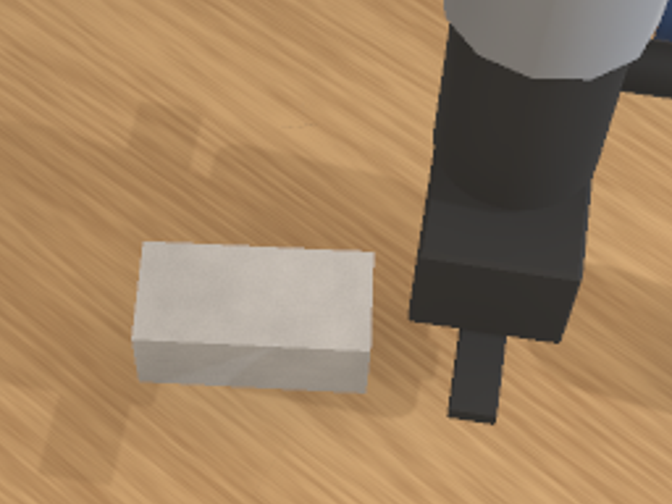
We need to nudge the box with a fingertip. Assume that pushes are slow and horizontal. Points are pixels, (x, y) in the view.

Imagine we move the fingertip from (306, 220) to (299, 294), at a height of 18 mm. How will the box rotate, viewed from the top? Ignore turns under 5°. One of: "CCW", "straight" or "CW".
CW
